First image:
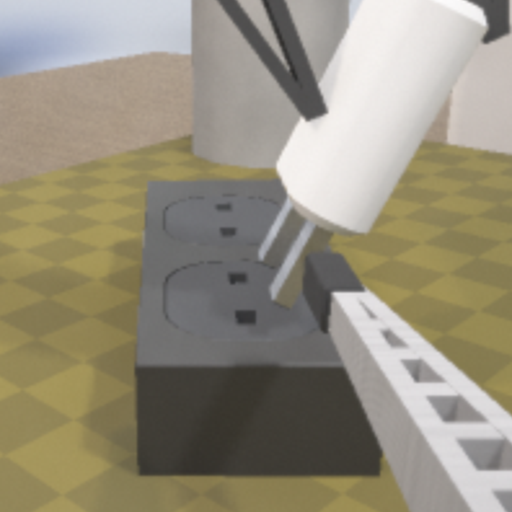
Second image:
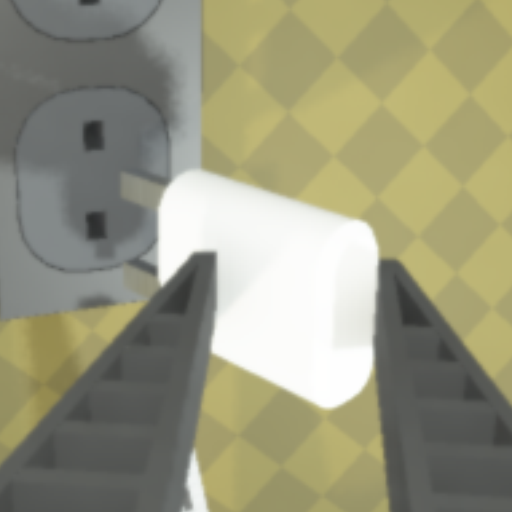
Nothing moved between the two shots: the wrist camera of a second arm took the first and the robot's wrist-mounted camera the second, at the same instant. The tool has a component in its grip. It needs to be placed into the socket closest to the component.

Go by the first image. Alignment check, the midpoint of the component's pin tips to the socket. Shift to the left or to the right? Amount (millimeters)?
left, 7 mm

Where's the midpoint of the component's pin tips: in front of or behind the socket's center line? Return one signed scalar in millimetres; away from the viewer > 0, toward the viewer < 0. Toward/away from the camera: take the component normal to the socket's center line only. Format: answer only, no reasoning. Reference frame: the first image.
-8

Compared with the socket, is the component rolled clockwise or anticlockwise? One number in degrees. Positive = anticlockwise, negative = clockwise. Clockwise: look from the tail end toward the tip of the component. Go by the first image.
0

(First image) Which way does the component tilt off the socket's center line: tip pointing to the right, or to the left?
left

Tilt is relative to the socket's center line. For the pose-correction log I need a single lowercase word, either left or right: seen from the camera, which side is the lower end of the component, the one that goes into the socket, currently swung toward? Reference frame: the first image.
left
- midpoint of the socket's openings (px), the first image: [242, 296]
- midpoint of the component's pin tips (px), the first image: [272, 280]
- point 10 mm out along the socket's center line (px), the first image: [243, 256]
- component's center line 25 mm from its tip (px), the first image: [328, 179]
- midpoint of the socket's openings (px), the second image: [95, 181]
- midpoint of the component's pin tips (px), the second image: [127, 227]
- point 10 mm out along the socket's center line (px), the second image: [104, 195]
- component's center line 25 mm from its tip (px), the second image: [202, 258]
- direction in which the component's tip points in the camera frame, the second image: [-0.70, -0.22, 0.68]
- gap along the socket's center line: 8 mm
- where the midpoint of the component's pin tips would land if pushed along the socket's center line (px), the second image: [119, 215]
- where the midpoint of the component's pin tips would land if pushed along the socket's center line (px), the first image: [271, 313]

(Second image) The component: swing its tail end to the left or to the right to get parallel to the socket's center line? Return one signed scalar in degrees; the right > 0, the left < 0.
-26
